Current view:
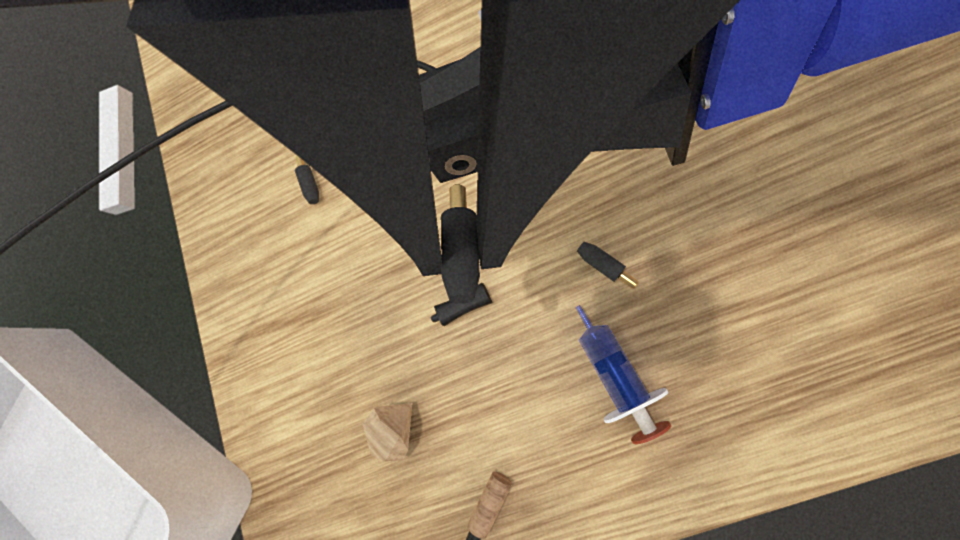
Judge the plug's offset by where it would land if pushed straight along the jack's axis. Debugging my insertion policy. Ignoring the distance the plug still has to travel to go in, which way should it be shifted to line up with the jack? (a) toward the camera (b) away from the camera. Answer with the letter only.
b
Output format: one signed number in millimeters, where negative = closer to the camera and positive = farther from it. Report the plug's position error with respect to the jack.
-7
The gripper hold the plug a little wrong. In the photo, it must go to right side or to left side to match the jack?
Right side
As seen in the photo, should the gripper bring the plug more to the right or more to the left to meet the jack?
It should bring it more to the right.
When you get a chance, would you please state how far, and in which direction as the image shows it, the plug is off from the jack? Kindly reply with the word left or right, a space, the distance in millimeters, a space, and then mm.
left 2 mm
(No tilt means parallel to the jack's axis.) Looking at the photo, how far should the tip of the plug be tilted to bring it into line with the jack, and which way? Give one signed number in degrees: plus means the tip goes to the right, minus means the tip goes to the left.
-4.3°
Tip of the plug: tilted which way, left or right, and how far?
4.3° to the right
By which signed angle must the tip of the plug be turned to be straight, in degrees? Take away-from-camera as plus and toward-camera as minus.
-1.9°
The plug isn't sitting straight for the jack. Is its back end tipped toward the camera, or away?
Toward
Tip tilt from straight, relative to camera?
1.9° away from the camera.
